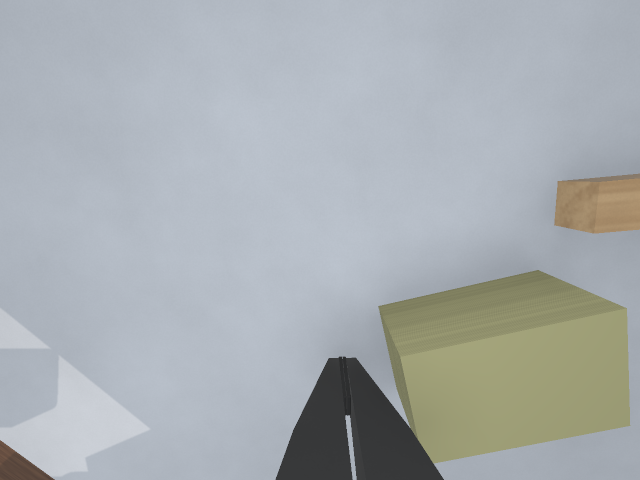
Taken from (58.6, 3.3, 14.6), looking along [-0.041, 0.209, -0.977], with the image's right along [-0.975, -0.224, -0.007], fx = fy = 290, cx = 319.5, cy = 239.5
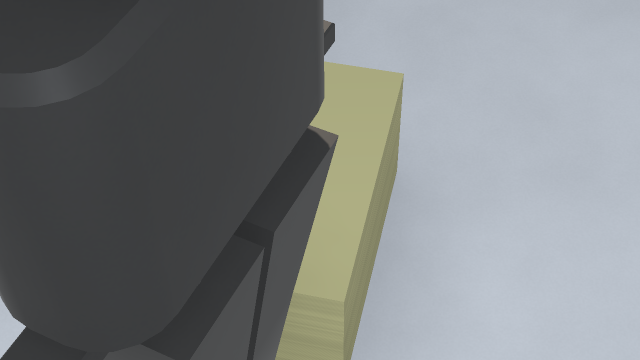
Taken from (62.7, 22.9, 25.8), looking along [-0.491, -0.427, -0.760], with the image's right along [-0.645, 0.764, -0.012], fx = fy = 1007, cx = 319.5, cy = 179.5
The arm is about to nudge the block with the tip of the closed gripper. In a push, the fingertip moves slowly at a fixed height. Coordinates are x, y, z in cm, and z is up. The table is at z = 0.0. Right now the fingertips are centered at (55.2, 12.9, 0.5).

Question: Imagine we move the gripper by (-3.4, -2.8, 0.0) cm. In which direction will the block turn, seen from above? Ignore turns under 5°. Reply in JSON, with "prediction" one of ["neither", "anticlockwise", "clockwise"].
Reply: {"prediction": "clockwise"}
